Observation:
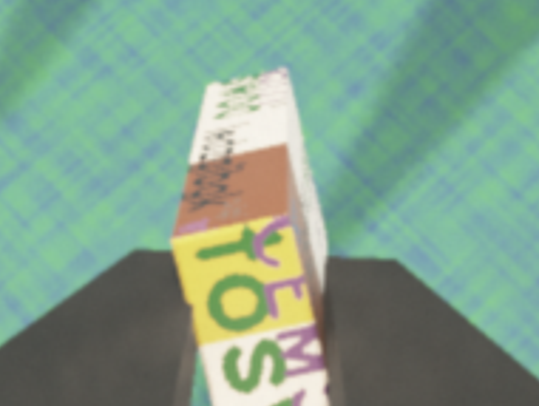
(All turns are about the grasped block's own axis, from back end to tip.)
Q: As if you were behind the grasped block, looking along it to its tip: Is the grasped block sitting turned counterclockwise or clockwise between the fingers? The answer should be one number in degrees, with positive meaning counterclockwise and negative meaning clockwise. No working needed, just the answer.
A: 15
